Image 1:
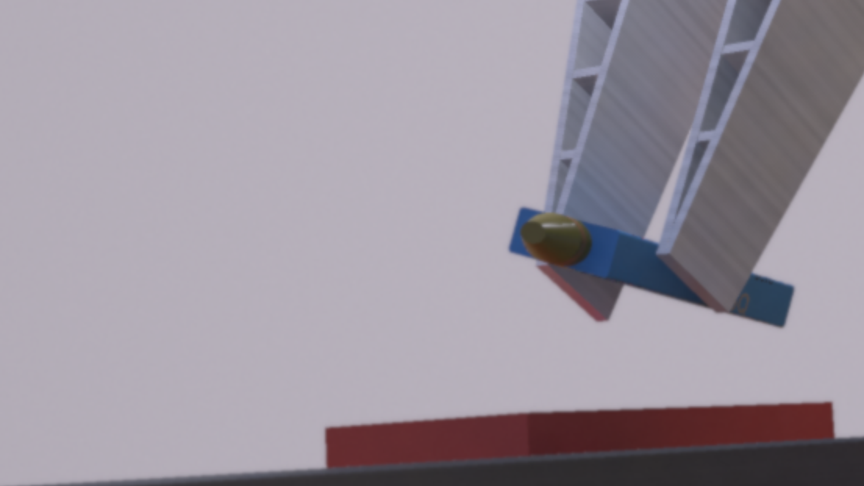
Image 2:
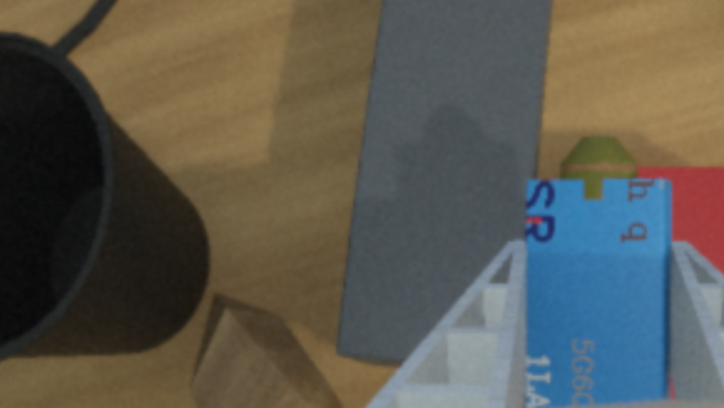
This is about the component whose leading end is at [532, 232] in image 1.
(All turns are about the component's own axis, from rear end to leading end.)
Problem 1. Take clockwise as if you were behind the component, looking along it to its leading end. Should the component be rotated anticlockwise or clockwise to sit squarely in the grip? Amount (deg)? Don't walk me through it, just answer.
Clockwise, 15°
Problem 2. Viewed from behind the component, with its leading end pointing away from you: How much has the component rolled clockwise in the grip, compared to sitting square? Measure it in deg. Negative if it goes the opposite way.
-15
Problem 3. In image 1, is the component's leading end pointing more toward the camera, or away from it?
Toward
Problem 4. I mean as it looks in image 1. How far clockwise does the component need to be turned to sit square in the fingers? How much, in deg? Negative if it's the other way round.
-15
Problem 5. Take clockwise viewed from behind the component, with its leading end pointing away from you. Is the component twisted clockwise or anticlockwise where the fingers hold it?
Anticlockwise
